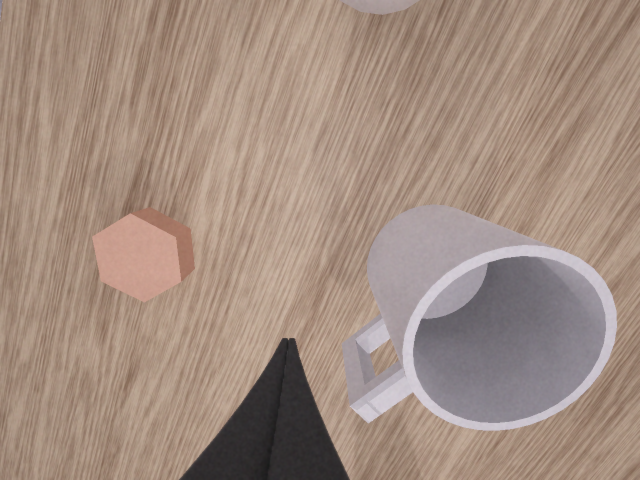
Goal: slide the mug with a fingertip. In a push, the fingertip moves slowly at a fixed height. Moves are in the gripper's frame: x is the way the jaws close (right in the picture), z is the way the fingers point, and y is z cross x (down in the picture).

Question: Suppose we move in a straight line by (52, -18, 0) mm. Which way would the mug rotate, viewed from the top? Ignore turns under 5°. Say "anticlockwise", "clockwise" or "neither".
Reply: clockwise
